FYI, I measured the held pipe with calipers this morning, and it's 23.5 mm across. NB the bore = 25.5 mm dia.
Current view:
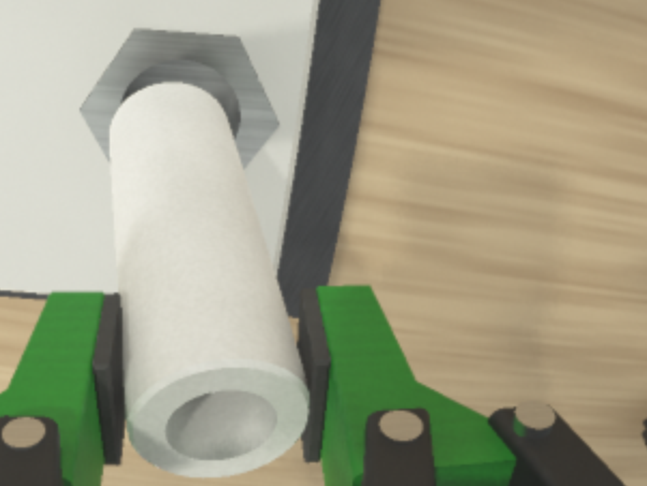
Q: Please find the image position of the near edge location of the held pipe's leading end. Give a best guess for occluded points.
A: (171, 82)
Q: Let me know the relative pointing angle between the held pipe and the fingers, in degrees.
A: 10.3°
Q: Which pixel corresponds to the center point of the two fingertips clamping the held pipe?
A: (211, 341)
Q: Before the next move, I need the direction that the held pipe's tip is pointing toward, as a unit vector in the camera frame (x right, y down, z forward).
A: [-0.06, -0.57, 0.82]
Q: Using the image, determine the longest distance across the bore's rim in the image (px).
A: 121 px
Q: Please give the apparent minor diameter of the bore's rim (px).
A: 111 px
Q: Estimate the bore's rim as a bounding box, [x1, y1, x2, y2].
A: [119, 59, 240, 171]
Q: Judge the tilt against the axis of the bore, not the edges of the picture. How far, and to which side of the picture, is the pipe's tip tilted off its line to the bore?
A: 6.3° to the left
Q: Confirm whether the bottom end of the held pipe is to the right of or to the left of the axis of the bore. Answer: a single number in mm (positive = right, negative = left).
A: -2.0
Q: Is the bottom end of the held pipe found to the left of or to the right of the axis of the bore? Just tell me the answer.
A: Left
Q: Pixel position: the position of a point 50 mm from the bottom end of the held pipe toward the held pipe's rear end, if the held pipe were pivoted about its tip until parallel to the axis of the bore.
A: (163, 282)
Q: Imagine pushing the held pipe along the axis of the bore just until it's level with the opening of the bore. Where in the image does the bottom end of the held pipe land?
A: (170, 113)
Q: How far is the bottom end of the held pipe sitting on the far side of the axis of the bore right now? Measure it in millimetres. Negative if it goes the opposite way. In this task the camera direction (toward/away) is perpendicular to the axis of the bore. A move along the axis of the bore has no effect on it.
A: -0.9
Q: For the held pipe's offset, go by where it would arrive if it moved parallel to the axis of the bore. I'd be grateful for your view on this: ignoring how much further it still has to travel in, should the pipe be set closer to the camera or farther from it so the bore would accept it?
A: farther
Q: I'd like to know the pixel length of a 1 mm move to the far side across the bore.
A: 4.4
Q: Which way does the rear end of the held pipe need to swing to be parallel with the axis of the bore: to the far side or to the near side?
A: Near side
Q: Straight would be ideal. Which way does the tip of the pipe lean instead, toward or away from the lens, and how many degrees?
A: Toward the lens, 6.3°
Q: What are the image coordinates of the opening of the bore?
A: (179, 117)
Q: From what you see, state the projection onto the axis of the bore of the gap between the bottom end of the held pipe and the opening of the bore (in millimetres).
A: 11.9 mm
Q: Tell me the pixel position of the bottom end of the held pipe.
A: (169, 136)
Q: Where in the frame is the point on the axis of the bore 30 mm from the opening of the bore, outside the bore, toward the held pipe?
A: (179, 183)
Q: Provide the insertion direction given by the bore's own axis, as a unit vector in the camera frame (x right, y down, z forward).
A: [0.05, -0.47, 0.88]
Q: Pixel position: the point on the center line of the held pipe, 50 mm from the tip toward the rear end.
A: (201, 312)
